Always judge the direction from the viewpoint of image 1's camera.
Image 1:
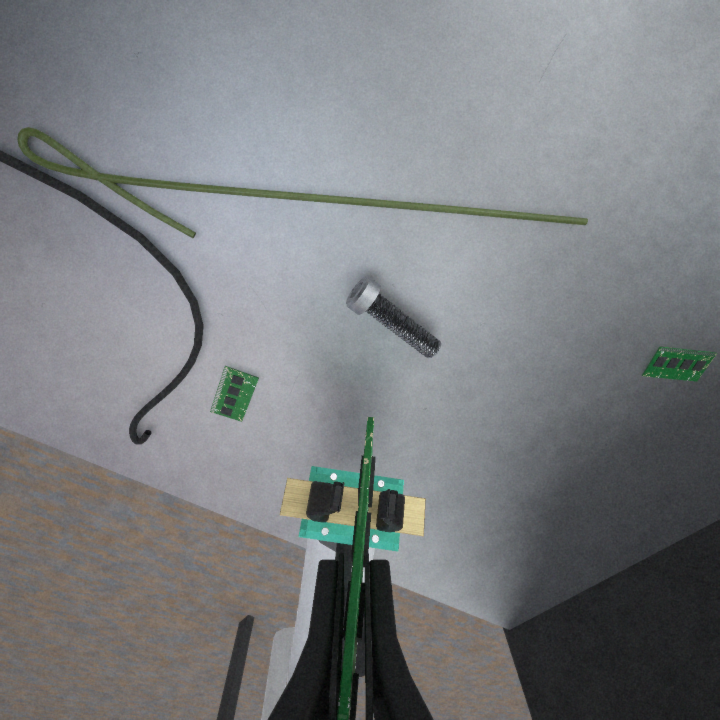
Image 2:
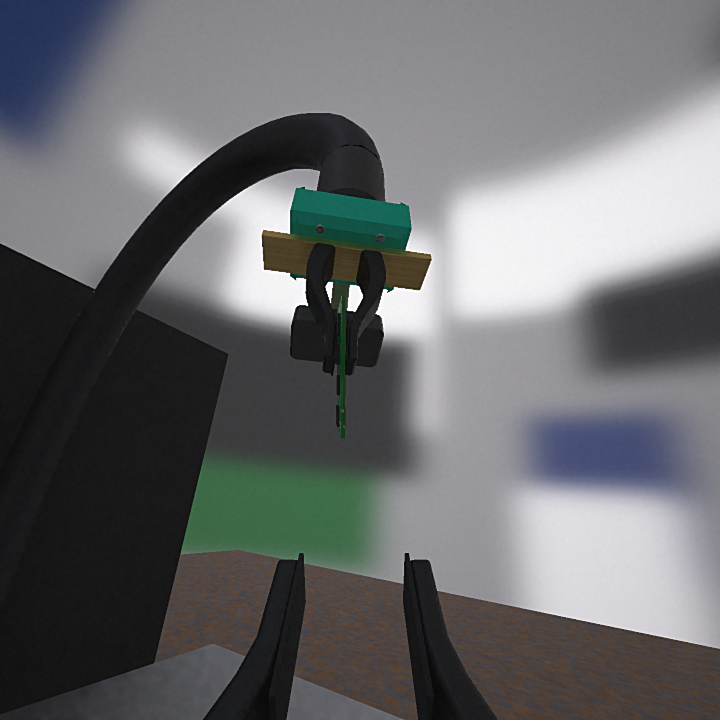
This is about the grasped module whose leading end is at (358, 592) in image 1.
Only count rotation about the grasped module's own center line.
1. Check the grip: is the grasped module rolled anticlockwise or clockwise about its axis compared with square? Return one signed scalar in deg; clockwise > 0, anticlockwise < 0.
6

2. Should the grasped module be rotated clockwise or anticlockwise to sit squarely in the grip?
anticlockwise

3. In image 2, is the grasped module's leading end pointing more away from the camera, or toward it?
toward
